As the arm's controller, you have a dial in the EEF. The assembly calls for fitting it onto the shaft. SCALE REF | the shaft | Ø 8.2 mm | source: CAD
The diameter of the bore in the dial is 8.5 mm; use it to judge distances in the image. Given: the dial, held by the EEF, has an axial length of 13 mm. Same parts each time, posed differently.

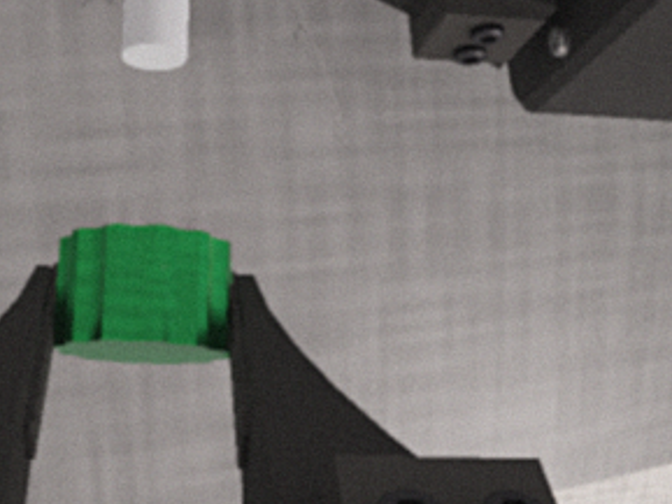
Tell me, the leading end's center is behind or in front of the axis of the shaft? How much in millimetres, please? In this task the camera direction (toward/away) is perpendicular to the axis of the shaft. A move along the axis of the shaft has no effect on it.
0.0 mm
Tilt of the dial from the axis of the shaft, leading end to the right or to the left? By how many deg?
0 deg
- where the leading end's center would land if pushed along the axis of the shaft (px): (154, 57)

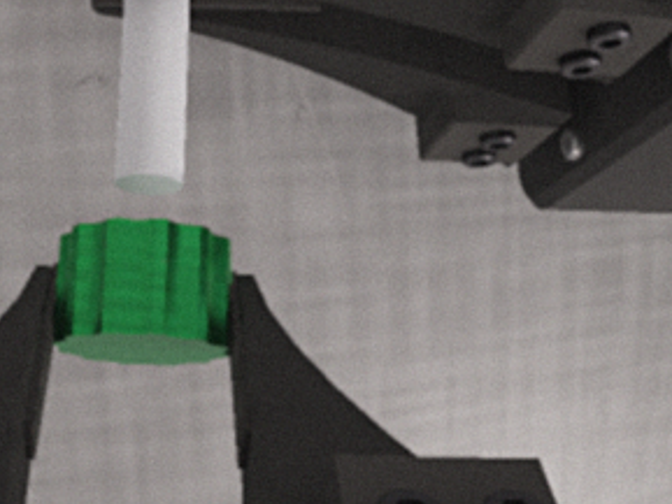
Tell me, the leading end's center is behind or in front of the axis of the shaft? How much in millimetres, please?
behind, 1.8 mm
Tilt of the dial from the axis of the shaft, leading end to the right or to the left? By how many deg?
0 deg
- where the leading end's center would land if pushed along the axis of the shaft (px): (148, 189)

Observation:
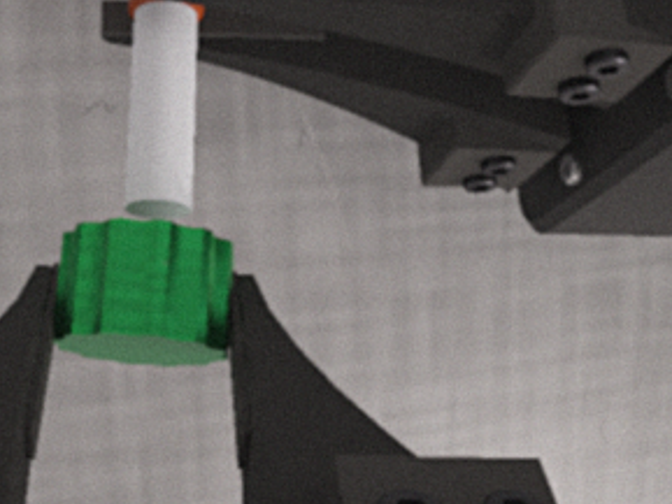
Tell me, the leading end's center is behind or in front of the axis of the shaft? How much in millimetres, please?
in front, 1.6 mm
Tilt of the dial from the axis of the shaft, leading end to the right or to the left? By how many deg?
right, 2 deg
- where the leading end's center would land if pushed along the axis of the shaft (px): (150, 205)

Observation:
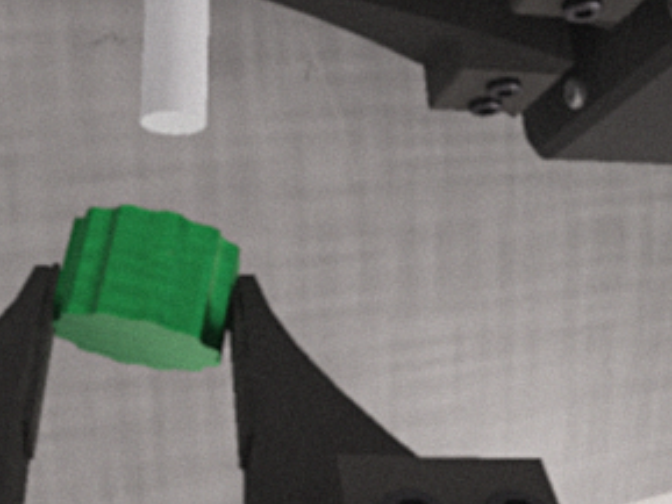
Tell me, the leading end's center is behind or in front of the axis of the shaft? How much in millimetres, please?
in front, 1.1 mm
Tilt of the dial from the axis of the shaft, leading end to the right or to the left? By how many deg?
right, 10 deg
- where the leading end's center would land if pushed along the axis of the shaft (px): (161, 119)

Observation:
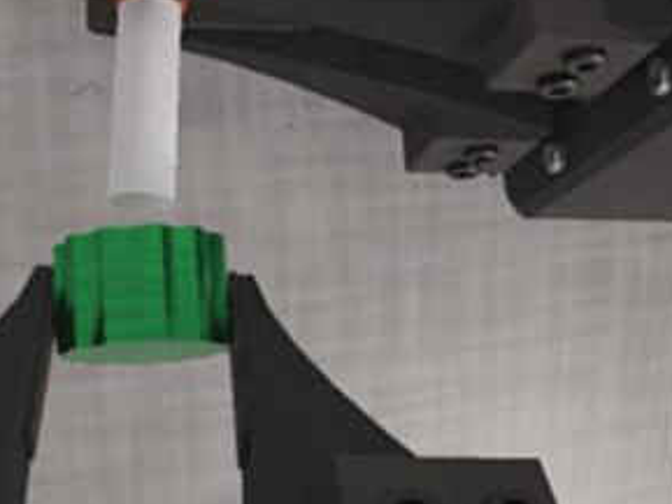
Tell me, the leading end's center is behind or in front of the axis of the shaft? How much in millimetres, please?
in front, 4.0 mm
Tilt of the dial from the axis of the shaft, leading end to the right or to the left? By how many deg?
left, 5 deg
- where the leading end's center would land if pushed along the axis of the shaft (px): (142, 192)

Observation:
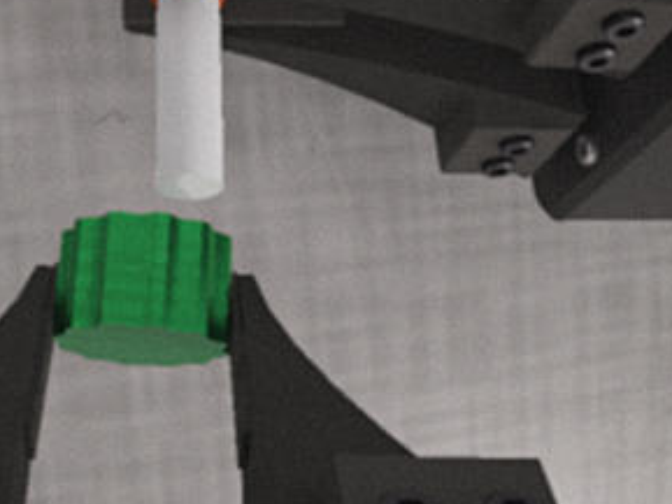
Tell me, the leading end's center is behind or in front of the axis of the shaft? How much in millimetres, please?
in front, 0.4 mm
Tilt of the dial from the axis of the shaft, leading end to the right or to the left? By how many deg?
right, 3 deg
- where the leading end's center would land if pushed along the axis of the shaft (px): (148, 185)

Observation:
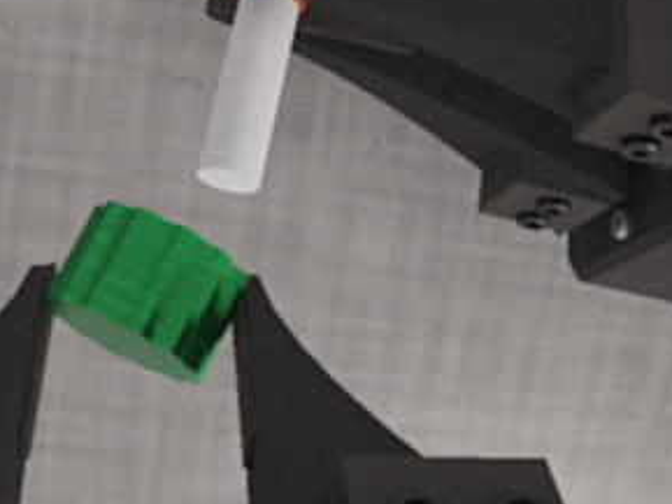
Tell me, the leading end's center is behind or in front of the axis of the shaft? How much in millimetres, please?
in front, 7.2 mm
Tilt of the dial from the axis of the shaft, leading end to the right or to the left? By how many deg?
right, 13 deg
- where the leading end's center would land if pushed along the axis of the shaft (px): (195, 152)

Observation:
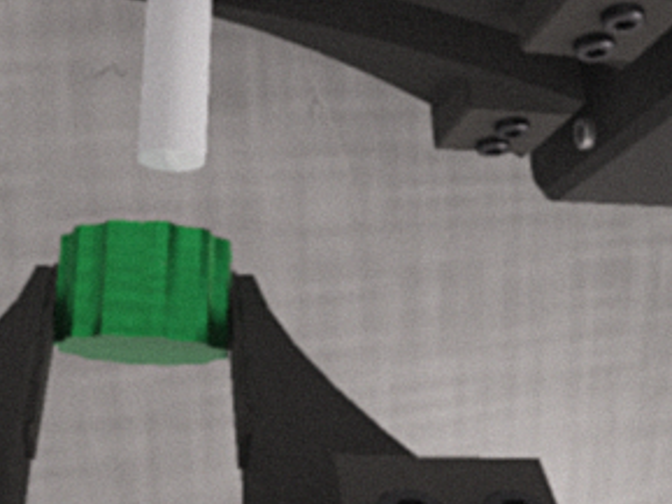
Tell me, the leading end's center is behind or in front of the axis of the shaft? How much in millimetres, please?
behind, 1.1 mm
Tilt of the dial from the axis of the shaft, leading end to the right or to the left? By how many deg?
0 deg
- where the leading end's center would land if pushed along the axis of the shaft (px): (151, 162)
